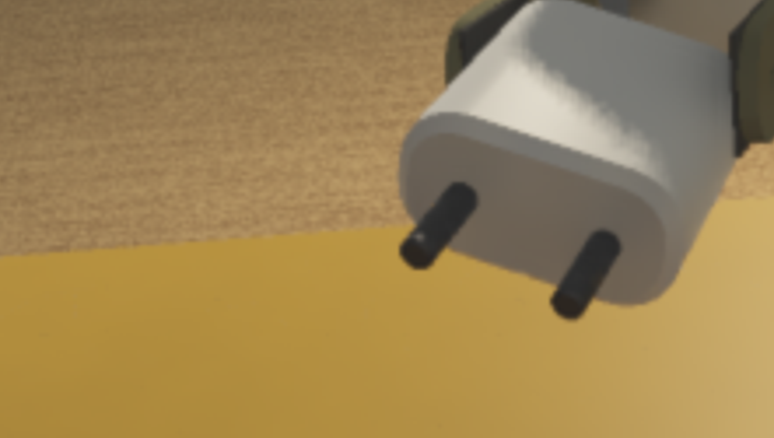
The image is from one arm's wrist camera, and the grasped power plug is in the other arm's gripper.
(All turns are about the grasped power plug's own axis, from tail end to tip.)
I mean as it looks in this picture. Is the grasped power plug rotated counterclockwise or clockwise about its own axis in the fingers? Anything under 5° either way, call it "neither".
Clockwise
